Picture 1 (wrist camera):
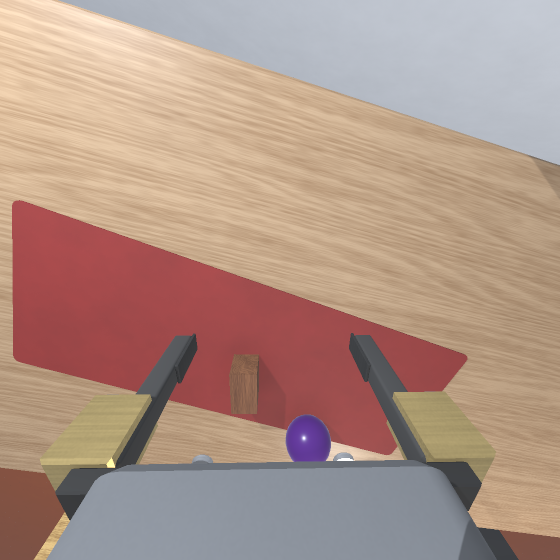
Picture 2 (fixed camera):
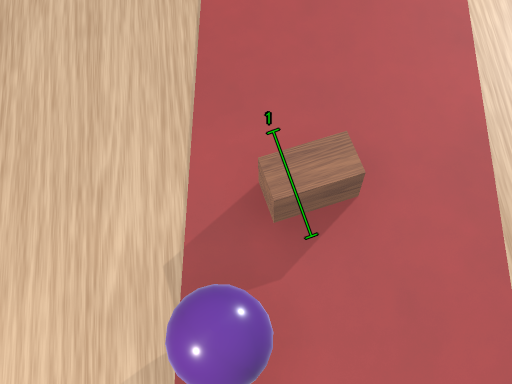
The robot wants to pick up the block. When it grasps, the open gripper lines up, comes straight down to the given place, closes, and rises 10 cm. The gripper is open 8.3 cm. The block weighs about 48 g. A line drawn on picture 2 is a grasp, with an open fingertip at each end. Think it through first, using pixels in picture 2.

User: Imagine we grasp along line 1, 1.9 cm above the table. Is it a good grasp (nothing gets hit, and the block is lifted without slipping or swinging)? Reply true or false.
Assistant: Open fingertips: (273, 131) and (311, 236)
Way in: clear.
The fingers overlap it by 1.9 cm from their tips.
Width at the pads: 3.2 cm
Once gripped, the pads press on it head-on.
Weight: about 48 g
Center of mass: (309, 177), 1.3 cm horizontally from the middle of where it's gripped
The pads can hold that.
Answer: true
